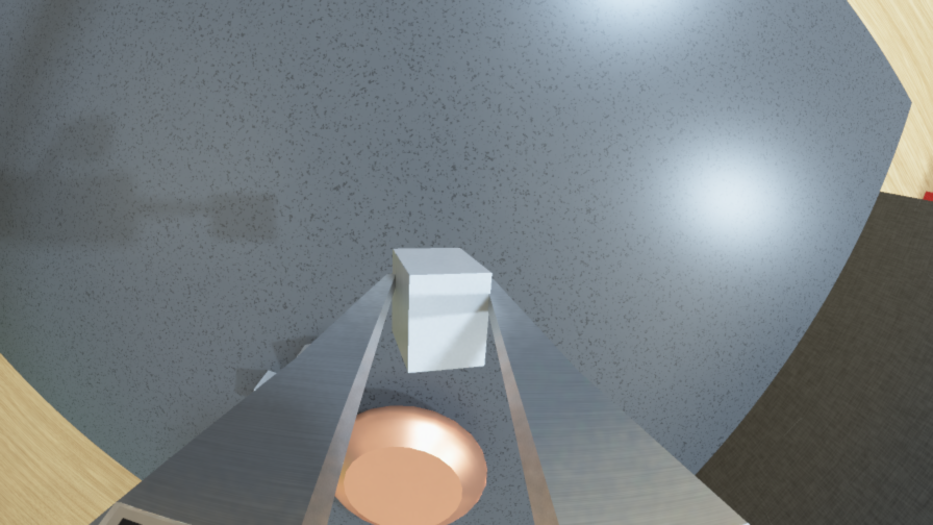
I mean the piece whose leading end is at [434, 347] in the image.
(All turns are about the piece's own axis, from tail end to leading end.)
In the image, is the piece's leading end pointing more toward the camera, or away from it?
Away
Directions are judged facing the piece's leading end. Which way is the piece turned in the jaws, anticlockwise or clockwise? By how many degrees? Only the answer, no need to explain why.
15.2° clockwise
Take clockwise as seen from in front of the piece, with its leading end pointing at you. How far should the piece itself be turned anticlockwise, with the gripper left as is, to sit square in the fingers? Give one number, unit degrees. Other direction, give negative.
15.2
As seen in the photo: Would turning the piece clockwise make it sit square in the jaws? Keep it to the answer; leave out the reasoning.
Yes
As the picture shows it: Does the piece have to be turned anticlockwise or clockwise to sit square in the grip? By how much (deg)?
15.2° clockwise
